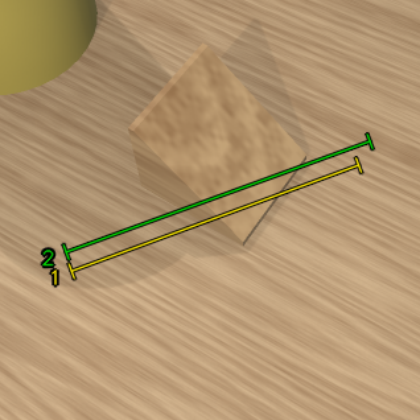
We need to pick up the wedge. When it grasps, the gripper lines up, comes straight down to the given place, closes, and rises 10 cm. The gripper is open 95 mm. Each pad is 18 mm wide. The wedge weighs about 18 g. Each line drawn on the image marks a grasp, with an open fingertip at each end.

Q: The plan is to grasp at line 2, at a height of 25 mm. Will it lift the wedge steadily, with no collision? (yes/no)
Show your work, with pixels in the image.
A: Open fingertips: (66, 252) and (369, 141)
Way in: clear.
Between the pads: nothing. They close 7 mm short of it.
Answer: no
